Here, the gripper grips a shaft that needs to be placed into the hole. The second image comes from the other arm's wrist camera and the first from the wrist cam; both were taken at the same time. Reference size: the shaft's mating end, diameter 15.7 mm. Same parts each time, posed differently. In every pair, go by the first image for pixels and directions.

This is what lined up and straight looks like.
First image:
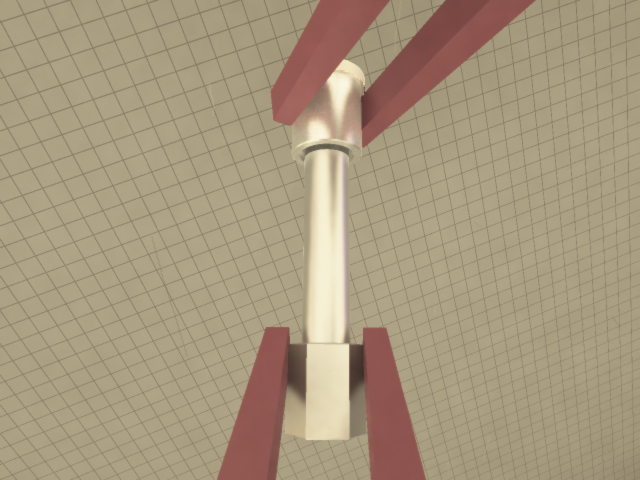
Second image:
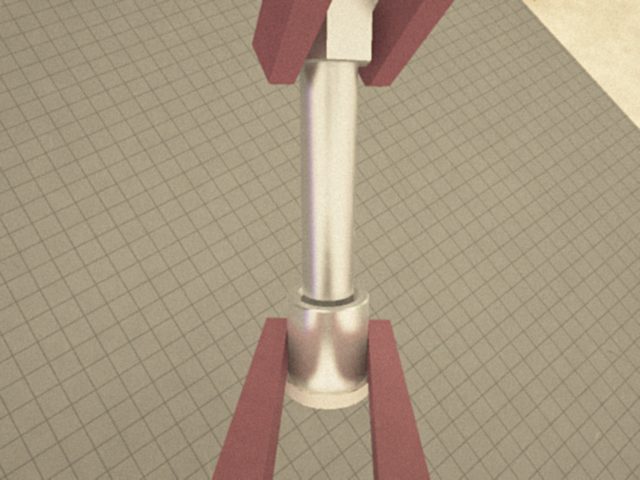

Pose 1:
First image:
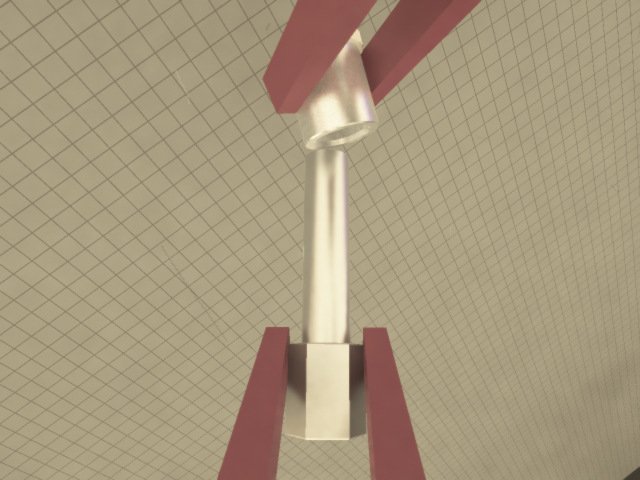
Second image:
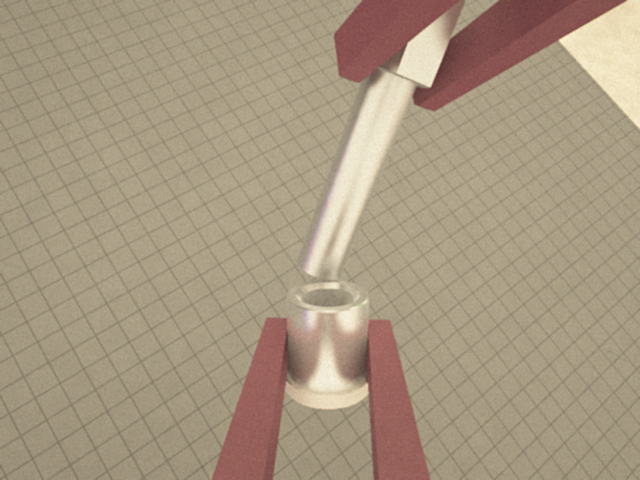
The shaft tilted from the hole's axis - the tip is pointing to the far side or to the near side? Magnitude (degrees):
14° to the far side
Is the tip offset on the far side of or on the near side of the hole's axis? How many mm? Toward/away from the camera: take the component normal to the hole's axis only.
14.1 mm to the far side
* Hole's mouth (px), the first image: (342, 136)

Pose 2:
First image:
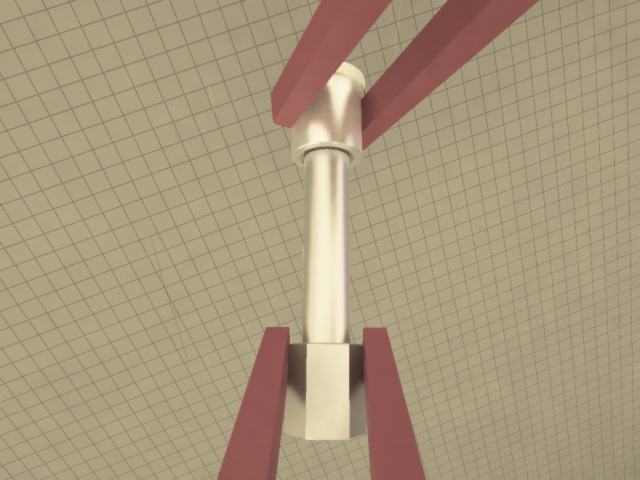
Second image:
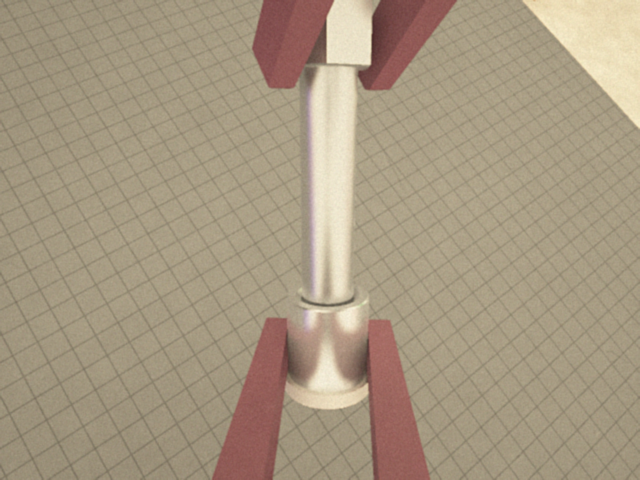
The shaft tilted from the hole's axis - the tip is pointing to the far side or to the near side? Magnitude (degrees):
0°
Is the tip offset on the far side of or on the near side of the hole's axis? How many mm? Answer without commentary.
0.1 mm to the far side
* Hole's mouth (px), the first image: (326, 158)
